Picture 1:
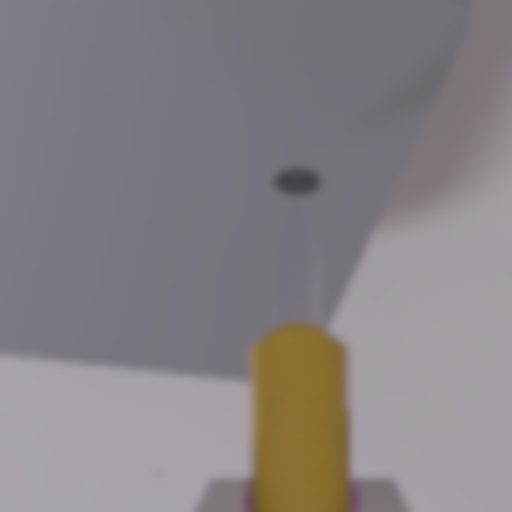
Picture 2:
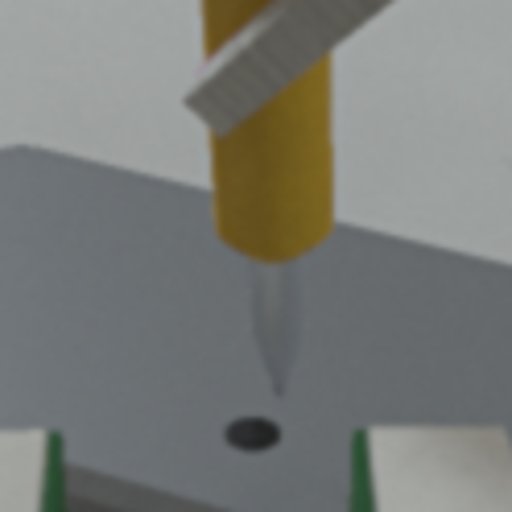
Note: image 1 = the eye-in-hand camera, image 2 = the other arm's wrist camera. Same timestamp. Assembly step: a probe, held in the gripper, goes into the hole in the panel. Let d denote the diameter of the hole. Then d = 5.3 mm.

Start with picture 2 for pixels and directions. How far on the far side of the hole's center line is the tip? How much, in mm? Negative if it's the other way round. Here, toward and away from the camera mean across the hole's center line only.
0
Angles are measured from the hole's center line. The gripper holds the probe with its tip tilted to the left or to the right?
The tip is tilted to the right.
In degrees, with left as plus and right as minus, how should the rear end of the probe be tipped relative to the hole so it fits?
-3°
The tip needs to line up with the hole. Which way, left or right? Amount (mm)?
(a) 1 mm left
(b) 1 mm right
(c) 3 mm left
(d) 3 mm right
c
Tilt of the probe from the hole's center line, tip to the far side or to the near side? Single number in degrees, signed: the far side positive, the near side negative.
0
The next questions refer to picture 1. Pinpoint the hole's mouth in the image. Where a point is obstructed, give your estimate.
(297, 182)
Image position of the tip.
(297, 204)
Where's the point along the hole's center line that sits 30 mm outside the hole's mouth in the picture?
(297, 424)
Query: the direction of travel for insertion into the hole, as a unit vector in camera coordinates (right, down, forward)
[0.00, -0.90, 0.43]
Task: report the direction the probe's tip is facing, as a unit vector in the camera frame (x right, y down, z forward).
[-0.01, -0.92, 0.39]
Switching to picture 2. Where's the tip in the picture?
(281, 395)
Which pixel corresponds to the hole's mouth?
(252, 434)
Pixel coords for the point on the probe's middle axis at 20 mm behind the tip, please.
(273, 202)
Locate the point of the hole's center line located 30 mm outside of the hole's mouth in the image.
(254, 141)
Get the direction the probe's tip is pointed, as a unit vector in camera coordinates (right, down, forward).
[0.04, 0.73, 0.68]
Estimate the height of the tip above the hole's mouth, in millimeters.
5 mm
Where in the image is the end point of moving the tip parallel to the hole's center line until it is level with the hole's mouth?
(280, 437)
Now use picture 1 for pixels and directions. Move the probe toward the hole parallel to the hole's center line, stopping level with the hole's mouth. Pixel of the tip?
(297, 168)
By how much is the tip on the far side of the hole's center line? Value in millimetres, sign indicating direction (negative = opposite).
-3
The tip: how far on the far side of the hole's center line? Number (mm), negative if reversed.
-3
